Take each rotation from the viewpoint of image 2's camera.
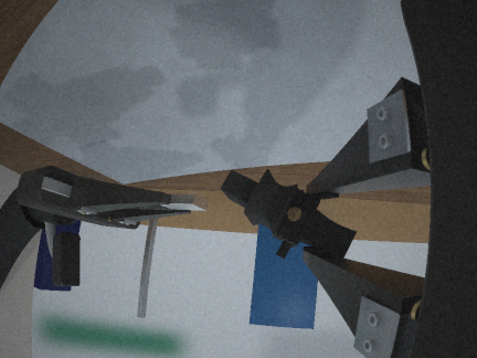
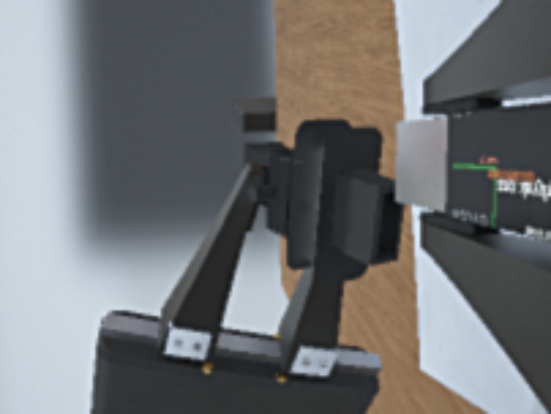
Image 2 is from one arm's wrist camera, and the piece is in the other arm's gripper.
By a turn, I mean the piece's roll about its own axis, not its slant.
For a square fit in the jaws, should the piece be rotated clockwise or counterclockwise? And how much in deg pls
11° clockwise
